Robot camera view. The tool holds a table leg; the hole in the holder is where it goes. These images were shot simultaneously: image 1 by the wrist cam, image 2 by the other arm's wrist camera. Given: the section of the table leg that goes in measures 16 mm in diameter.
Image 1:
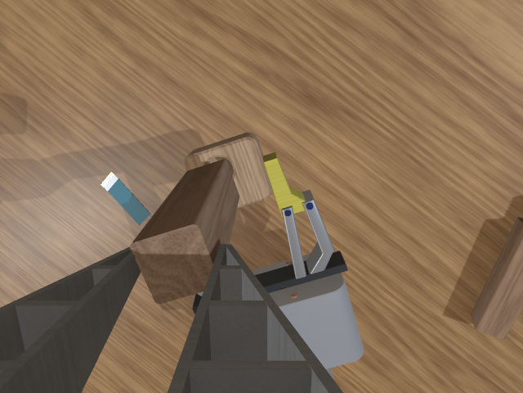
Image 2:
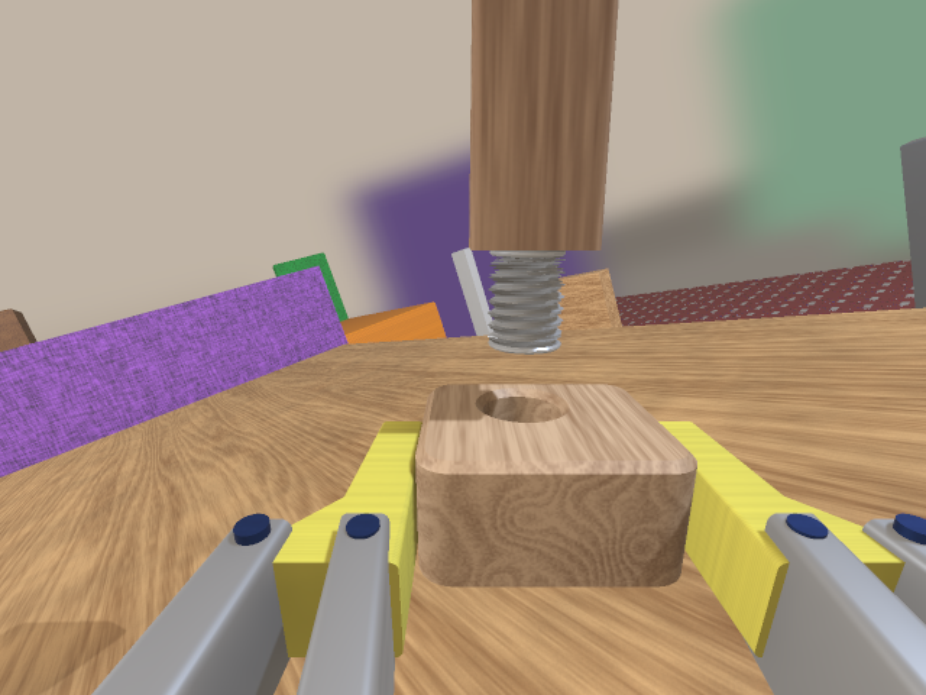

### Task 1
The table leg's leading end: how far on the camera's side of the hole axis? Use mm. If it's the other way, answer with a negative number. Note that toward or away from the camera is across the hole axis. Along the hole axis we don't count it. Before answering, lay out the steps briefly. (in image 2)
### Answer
Image 2: tip at (524, 345), hole at (521, 403)
Image 1: tip at (217, 176), hole at (219, 171)
Let g be the gap along the axis, d the offset away from image 2's camera, and s the offset to the right in image 2
s ≈ 0.0 mm
In image 2 it looks 12.5 mm out along the axis: 0.93 g + 0.37 d = 12.5
In image 1 it looks 3.4 mm out along the axis: 0.25 g - 0.79 d - 0.56 s = 3.4
Solving: g = 13.5 mm, d = 0.0 mm
Answer: 0.0
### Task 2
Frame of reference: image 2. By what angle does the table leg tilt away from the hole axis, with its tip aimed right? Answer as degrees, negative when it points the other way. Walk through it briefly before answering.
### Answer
Tip at (524, 345)
50 mm back along its center line: (533, 86)
If it were straight, that would be at (533, 86)
The difference has a component of 0.0 px right
At about 5.42 px/mm, that's 0.0 / 5.42 = 0.0 mm
Its rear end leans asin(0.0 / 50) = 0° that way
Answer: 0
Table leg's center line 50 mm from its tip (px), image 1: (205, 201)
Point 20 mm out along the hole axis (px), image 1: (215, 178)
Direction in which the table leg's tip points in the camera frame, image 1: [0.00, -0.29, 0.96]
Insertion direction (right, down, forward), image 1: [0.00, -0.29, 0.96]
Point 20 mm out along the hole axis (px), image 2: (525, 315)
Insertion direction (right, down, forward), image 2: [0.00, 0.97, 0.25]
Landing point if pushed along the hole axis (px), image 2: (521, 403)
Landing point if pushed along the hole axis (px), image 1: (219, 171)
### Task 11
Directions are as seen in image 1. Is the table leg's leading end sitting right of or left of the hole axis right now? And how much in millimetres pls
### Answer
0.0 mm
